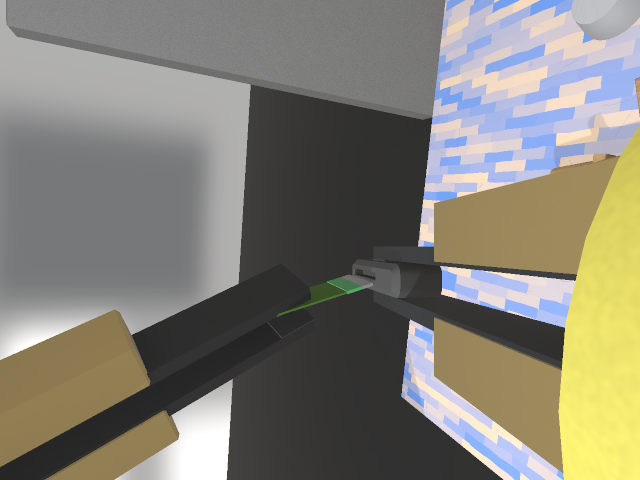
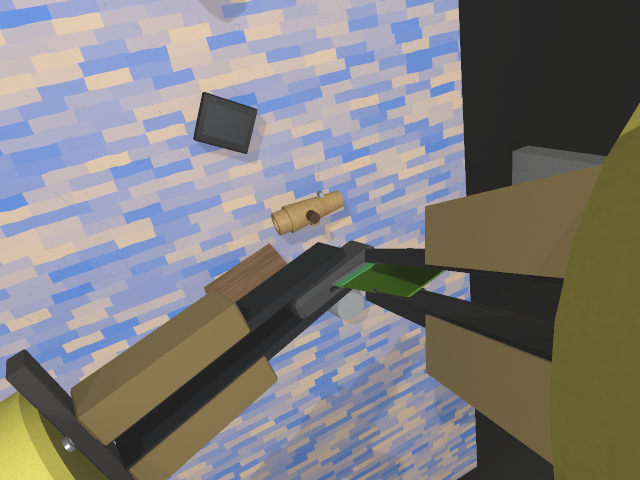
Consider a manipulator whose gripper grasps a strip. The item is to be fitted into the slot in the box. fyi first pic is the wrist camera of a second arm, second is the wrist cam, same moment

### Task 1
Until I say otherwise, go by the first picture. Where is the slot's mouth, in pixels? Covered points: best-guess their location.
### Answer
(363, 273)

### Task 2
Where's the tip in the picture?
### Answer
(360, 279)

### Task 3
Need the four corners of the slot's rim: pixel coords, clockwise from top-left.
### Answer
(354, 268), (375, 272), (375, 279), (354, 274)

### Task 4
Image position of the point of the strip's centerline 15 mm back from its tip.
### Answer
(324, 291)

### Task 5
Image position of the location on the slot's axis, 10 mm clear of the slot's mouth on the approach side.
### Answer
(338, 273)

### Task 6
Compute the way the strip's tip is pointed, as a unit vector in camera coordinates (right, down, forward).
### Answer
[0.93, -0.27, 0.24]

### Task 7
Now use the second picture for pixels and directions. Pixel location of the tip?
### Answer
(353, 270)

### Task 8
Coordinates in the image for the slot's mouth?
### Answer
(352, 274)

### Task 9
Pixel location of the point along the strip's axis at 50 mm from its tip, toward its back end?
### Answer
(427, 277)

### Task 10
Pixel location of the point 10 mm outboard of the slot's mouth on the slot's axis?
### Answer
(367, 280)

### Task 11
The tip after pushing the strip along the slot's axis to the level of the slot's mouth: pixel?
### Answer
(352, 269)

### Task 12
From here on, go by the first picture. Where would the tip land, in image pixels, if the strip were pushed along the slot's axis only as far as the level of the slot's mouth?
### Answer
(363, 279)

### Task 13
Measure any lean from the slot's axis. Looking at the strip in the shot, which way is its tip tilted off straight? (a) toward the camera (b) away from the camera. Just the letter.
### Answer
b

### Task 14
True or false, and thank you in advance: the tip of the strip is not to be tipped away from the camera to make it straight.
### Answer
True

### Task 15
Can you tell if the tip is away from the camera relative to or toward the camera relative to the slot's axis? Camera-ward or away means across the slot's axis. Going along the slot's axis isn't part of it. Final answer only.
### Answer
Away

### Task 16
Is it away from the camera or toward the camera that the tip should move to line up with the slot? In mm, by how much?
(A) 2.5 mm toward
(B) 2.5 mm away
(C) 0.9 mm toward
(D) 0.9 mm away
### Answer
C

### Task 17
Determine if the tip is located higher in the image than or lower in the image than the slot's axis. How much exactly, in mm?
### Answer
Lower, 2.3 mm

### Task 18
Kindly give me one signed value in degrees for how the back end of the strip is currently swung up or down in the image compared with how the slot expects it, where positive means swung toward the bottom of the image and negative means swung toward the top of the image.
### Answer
+16°

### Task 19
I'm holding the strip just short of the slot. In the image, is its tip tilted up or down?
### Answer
Up

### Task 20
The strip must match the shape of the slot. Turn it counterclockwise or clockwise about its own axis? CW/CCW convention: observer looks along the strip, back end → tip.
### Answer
Counterclockwise

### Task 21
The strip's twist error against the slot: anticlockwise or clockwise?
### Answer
The twist error is clockwise.

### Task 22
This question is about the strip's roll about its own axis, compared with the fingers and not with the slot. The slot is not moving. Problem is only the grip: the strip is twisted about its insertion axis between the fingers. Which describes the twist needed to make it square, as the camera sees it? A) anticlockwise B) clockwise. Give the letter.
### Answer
B

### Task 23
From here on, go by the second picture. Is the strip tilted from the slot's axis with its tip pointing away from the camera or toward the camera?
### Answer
Away
